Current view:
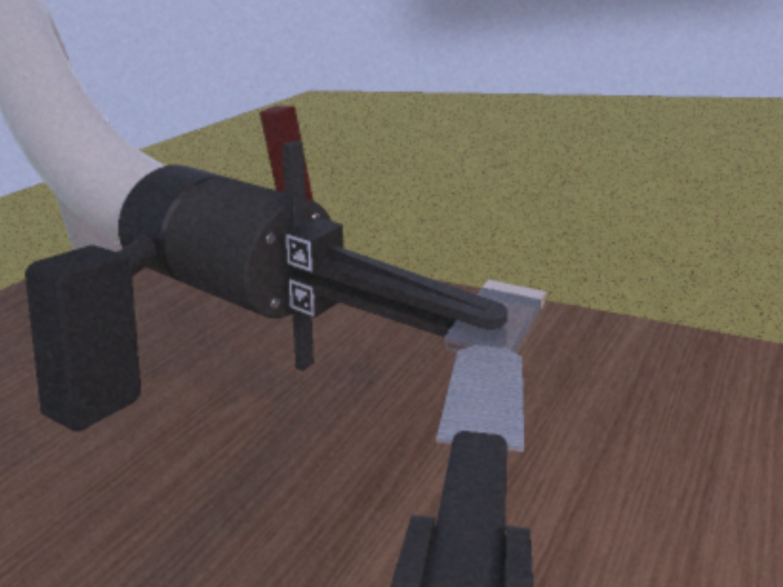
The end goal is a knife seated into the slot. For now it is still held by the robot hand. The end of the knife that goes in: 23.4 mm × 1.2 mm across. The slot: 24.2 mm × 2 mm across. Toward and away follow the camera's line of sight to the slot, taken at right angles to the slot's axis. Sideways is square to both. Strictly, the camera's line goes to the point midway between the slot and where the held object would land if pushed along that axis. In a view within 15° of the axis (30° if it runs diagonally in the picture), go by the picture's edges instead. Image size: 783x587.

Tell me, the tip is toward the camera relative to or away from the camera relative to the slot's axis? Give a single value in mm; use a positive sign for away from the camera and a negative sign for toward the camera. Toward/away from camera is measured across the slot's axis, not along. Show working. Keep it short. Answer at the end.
Tip at [490, 347], slot at [476, 352]
Gap along the axis ≈ 2.0 mm
Pushed straight in, it lands at [492, 344]
Its miss has a component of 15.5 px toward the camera
Scale that way ≈ 2.12 px/mm
Offset = 15.5 / 2.12 = 7.3 mm
Final answer: -7.3

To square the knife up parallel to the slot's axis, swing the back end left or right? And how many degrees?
9 degrees left

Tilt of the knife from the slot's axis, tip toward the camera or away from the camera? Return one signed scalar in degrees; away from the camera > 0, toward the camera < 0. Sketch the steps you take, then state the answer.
Tip at [490, 347]
50 mm back along its center line: [483, 407]
If it were straight, that would be at [435, 435]
The difference has a component of 42.4 px toward the camera
At about 2.53 px/mm, that's 42.4 / 2.53 = 16.8 mm
Its back end leans asin(16.8 / 50) = 20° that way, so its tip points away from the camera
Final answer: 20

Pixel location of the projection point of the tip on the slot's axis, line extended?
[474, 355]
